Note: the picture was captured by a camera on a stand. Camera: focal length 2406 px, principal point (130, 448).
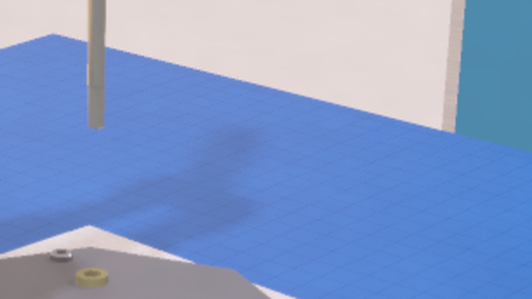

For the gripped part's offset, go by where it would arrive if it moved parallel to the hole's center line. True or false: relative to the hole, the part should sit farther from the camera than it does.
False
